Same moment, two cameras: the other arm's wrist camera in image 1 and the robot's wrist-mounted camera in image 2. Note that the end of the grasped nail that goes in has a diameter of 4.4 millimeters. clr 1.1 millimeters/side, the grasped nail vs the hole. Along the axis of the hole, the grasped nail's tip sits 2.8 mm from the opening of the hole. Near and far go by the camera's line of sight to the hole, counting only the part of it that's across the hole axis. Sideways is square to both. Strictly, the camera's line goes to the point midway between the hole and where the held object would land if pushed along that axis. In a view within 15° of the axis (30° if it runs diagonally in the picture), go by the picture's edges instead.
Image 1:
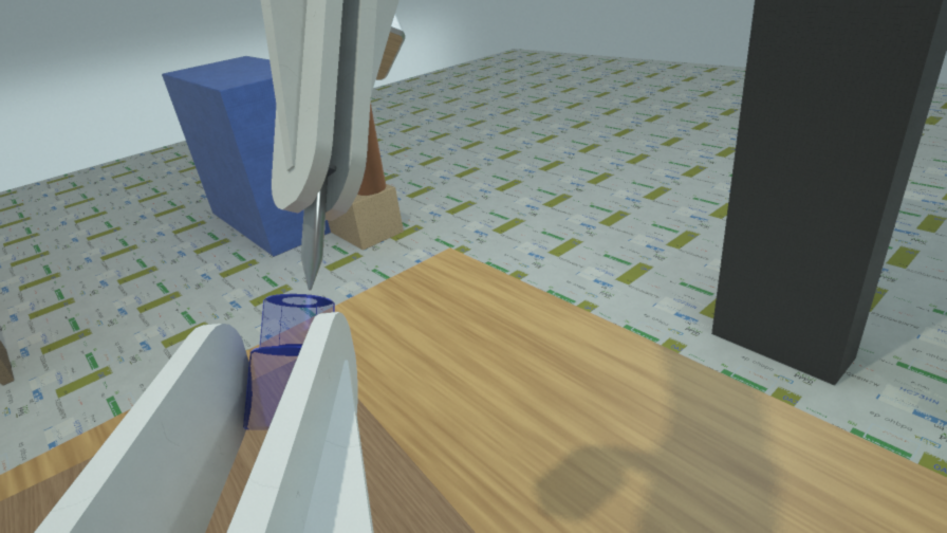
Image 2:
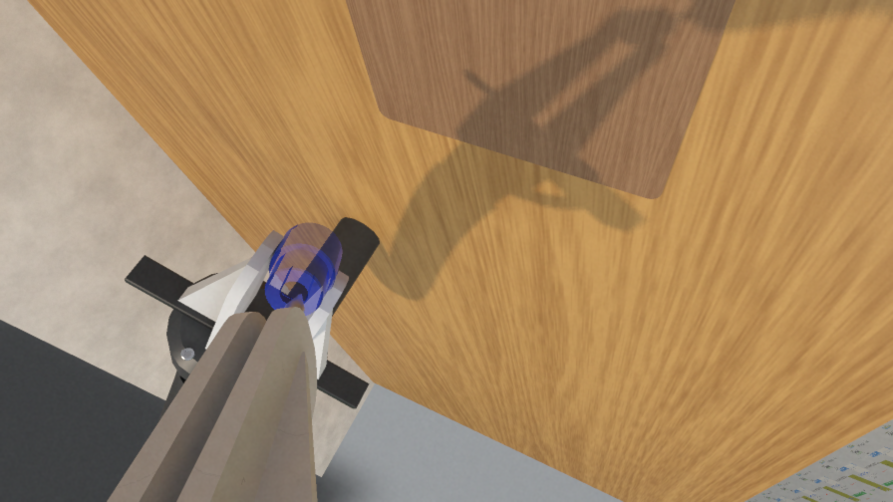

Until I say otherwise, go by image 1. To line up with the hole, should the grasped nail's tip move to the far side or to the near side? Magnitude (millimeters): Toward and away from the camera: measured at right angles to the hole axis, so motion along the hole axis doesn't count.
2 mm to the near side
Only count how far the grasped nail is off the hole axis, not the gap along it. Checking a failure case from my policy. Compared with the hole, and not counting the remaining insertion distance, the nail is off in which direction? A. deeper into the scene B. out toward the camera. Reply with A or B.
A
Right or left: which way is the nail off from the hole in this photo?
It's off to the right.
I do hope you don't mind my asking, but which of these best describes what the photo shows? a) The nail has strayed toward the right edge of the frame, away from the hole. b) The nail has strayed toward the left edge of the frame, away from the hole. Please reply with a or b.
a
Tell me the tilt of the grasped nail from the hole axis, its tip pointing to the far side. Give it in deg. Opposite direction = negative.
0
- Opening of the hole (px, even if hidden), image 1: (299, 301)
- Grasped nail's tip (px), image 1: (309, 289)
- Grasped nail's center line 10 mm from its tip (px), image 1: (312, 242)
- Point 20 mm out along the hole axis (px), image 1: (306, 205)
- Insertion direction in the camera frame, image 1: [0.02, 0.96, -0.28]
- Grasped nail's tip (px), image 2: (300, 294)
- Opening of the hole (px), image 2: (293, 293)
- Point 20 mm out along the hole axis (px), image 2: (273, 344)
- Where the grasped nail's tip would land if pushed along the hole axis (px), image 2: (302, 288)
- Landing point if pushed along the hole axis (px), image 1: (308, 303)
